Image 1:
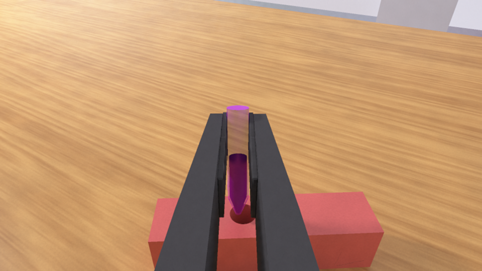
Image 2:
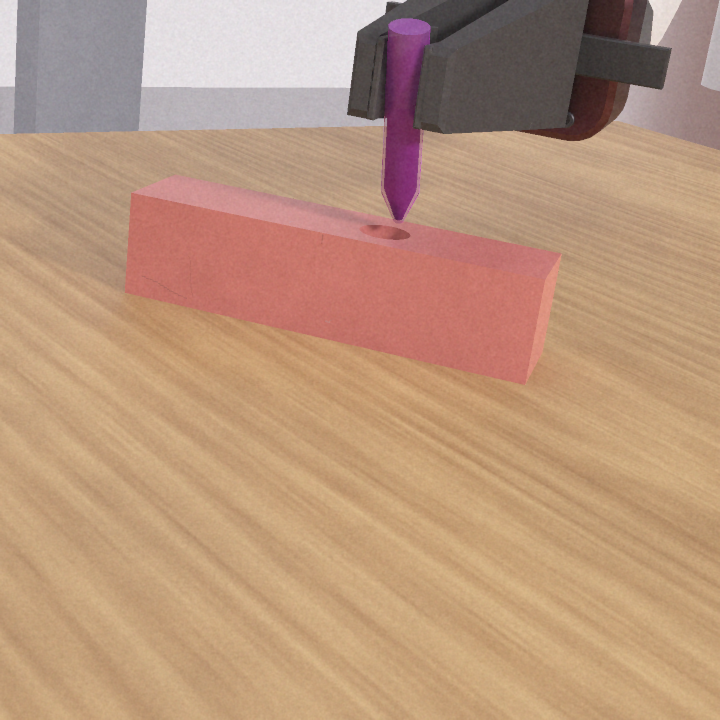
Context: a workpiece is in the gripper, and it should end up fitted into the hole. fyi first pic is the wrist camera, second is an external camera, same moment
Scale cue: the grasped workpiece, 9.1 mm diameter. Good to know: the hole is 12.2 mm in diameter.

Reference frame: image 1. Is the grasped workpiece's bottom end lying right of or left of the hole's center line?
Left
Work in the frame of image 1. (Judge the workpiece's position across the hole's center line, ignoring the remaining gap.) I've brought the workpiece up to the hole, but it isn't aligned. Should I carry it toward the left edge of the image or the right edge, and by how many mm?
The right edge, 2.2 mm
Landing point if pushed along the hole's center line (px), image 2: (396, 232)
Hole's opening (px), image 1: (242, 213)
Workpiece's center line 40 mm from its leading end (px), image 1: (237, 127)
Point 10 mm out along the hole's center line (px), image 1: (243, 198)
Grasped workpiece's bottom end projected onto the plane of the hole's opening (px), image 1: (238, 217)
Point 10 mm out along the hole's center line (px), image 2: (390, 191)
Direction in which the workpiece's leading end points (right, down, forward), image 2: [-0.03, 0.79, 0.61]
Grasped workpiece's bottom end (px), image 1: (238, 213)
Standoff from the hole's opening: 2.7 mm
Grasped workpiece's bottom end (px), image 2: (398, 221)
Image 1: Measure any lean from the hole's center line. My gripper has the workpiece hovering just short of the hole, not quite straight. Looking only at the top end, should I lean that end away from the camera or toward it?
Toward the camera.
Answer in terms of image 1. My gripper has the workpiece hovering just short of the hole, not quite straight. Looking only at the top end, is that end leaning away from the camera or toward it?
Away from the camera.
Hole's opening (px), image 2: (384, 232)
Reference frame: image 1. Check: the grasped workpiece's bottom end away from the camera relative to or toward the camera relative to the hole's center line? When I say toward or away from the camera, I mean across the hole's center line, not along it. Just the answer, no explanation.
Toward
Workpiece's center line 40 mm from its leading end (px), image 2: (407, 63)
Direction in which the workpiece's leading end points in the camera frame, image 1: [0.00, 0.96, 0.29]
